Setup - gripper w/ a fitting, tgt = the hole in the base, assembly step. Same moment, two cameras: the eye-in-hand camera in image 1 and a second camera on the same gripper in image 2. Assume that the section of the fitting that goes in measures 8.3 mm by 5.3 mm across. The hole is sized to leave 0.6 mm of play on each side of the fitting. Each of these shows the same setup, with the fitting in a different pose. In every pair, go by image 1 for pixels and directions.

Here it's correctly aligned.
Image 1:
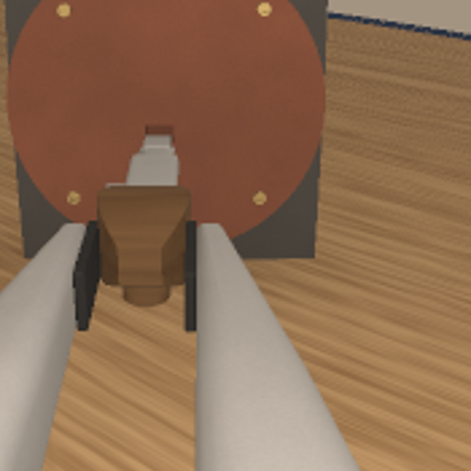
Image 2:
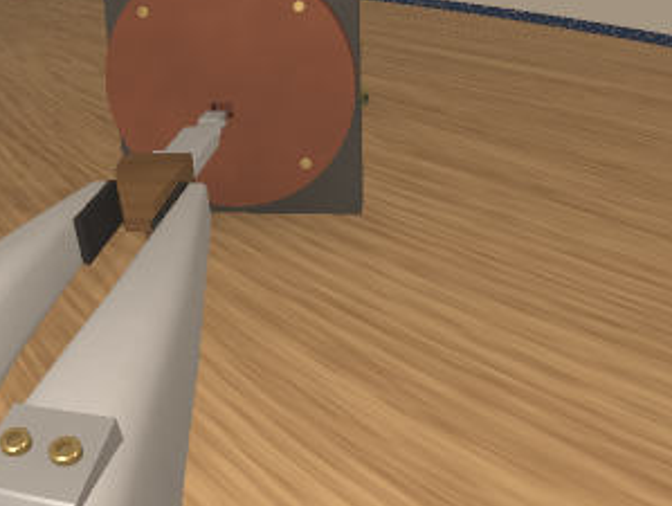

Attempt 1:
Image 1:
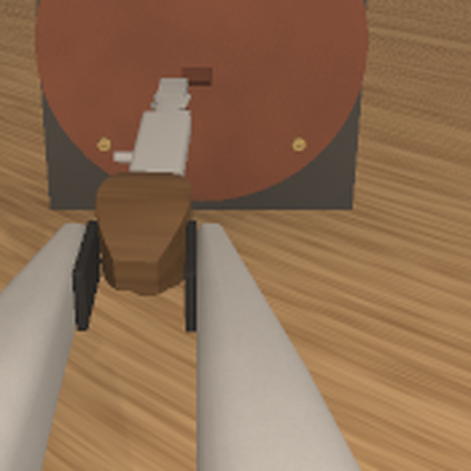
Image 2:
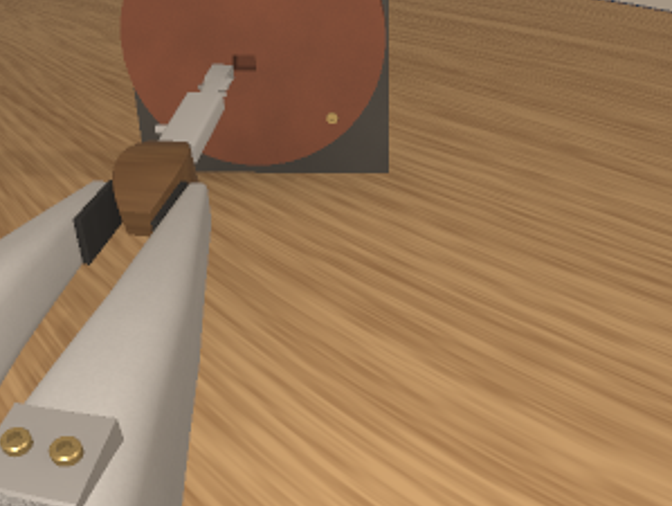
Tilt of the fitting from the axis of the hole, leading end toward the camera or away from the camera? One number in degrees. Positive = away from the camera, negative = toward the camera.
-13.5

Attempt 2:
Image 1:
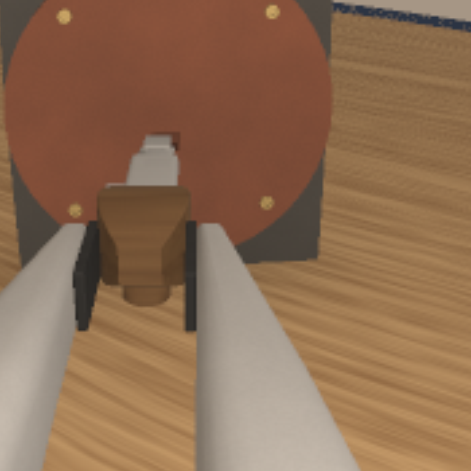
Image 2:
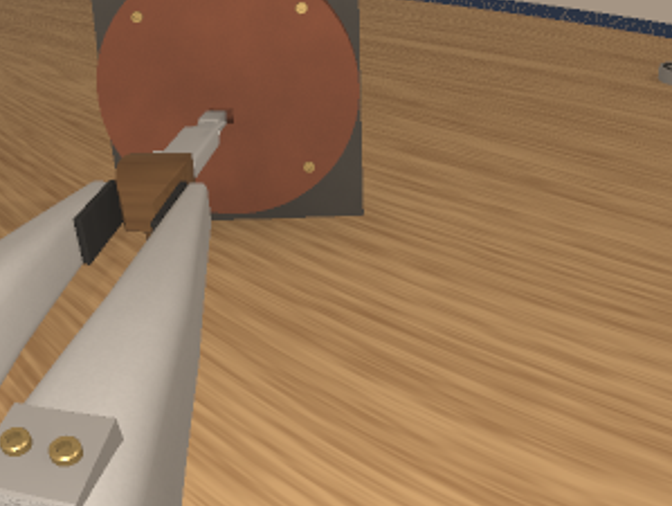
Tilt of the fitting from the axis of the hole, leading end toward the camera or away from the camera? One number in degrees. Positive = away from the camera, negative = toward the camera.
2.0

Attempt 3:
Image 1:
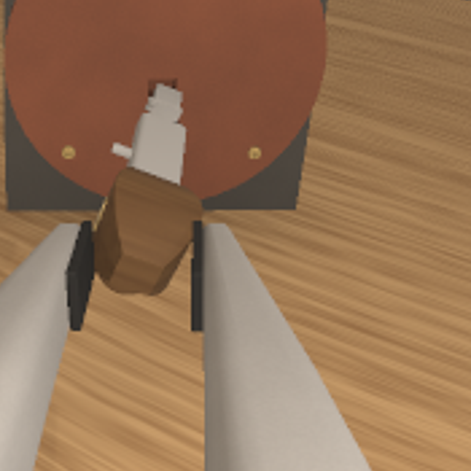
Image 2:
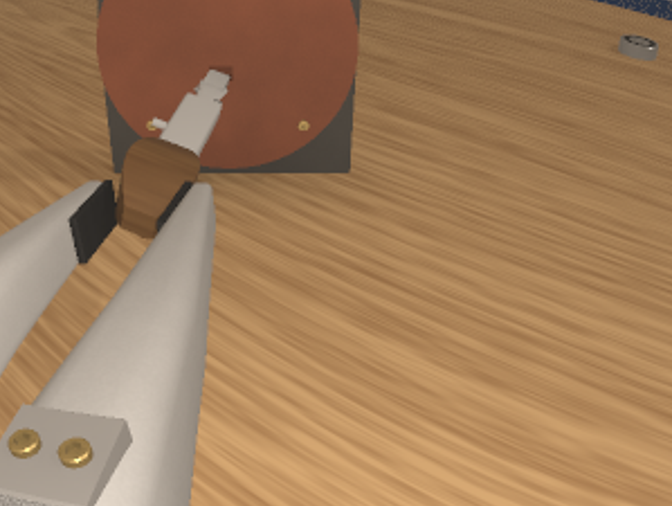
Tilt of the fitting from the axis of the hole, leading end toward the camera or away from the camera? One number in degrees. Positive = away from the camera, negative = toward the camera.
-2.0

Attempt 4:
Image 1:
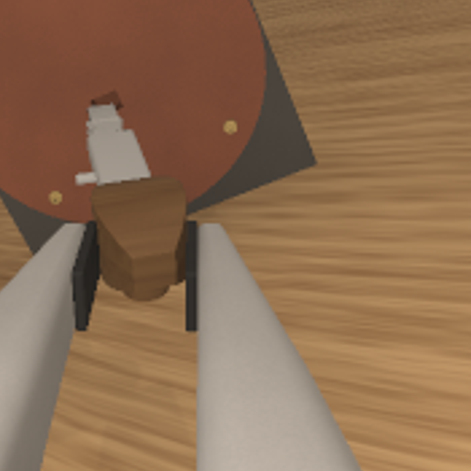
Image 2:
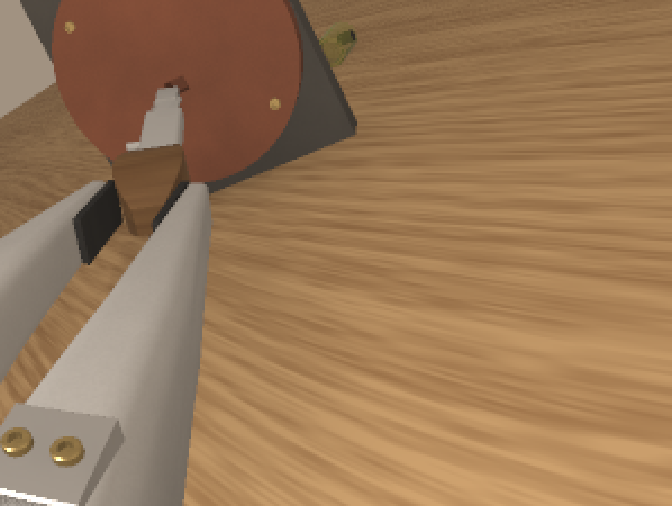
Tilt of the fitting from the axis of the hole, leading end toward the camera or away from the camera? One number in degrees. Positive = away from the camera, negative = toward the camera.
-1.6

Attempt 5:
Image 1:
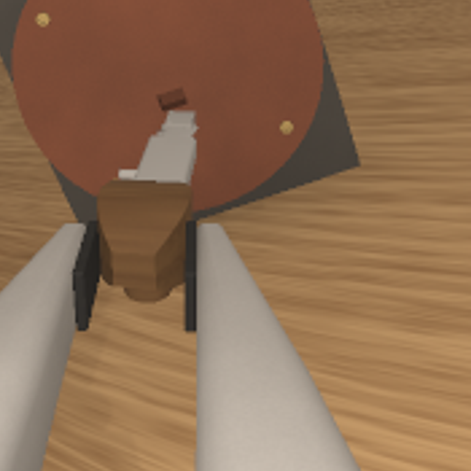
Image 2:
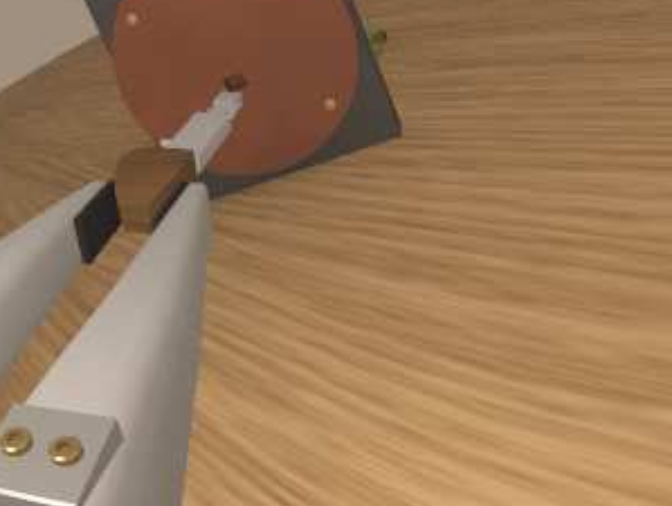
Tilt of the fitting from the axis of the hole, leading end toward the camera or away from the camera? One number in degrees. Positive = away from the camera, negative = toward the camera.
-2.9
